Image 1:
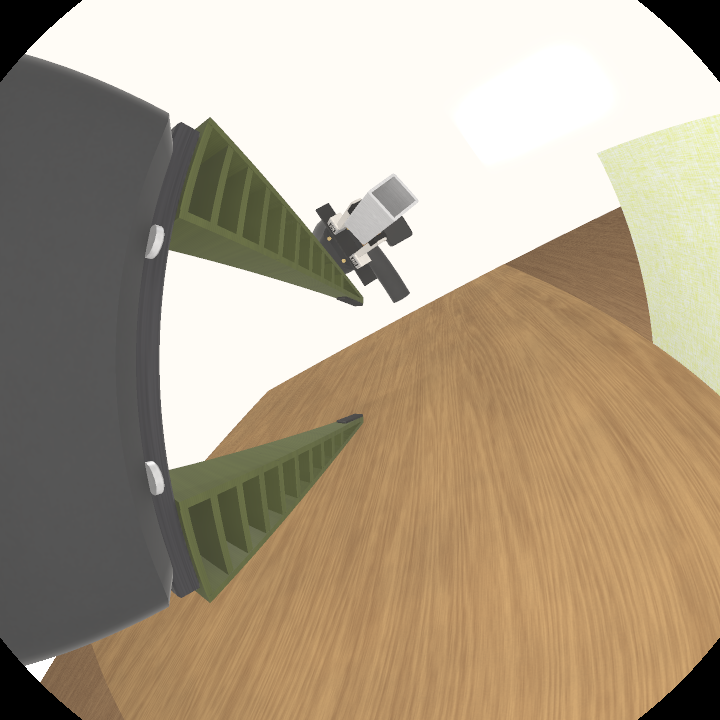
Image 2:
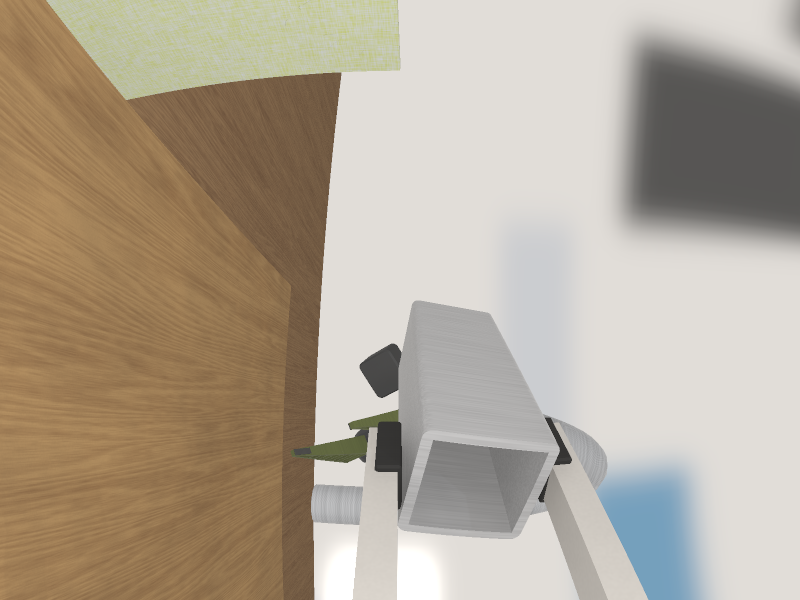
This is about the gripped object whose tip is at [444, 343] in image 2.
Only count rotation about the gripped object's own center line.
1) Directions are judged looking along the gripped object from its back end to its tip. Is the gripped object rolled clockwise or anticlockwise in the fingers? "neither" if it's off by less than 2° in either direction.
clockwise
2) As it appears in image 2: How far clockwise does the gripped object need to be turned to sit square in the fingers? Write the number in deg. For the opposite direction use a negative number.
-11
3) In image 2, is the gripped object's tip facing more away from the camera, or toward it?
away
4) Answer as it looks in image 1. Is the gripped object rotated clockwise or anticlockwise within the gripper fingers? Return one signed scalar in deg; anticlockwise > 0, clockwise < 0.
11
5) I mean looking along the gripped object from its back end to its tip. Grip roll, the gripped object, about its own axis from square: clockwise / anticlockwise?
clockwise
